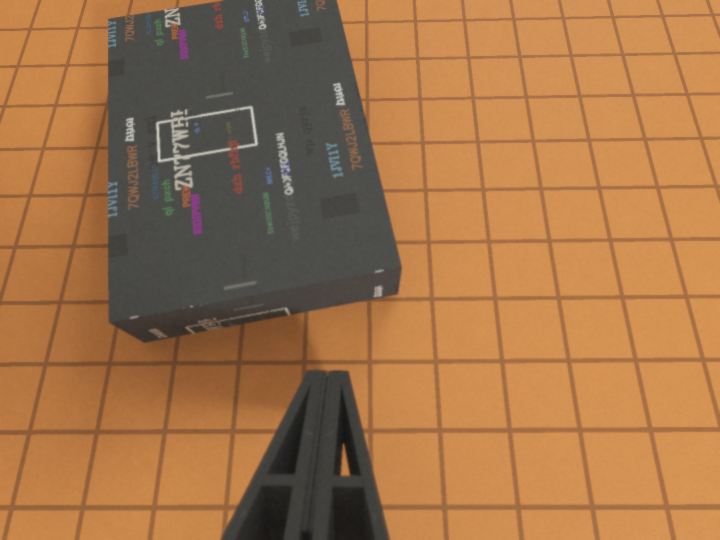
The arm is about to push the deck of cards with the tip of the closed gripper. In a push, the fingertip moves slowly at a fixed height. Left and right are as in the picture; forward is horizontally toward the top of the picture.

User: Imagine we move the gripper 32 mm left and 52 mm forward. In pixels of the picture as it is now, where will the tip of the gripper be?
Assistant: (216, 204)

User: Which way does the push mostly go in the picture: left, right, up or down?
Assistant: up

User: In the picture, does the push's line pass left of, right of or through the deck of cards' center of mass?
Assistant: Left of it

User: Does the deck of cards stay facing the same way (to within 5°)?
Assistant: No
